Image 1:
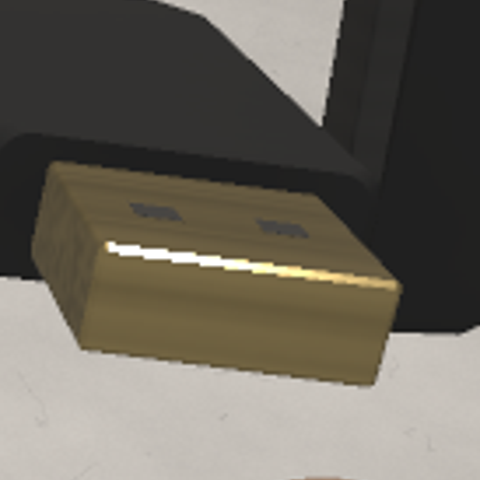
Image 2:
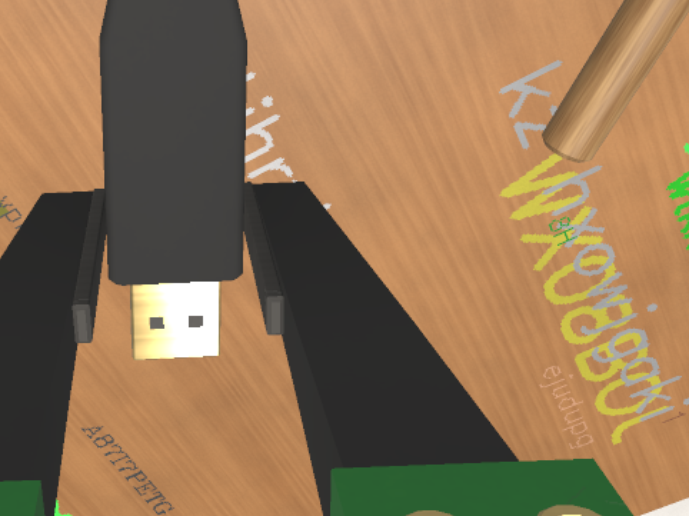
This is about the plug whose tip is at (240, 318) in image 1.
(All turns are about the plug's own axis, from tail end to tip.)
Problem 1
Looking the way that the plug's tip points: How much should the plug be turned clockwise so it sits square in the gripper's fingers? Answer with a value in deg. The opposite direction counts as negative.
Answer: 4
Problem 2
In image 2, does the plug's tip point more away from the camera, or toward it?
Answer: away
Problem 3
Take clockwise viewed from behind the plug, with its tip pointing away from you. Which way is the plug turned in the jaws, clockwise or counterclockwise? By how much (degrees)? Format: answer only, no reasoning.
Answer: 4° counterclockwise
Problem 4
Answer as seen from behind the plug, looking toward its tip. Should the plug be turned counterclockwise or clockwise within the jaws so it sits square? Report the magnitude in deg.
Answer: 4° clockwise
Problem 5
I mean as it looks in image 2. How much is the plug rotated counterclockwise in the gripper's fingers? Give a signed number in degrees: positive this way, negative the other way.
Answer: 4
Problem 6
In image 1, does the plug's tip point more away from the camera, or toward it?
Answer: toward
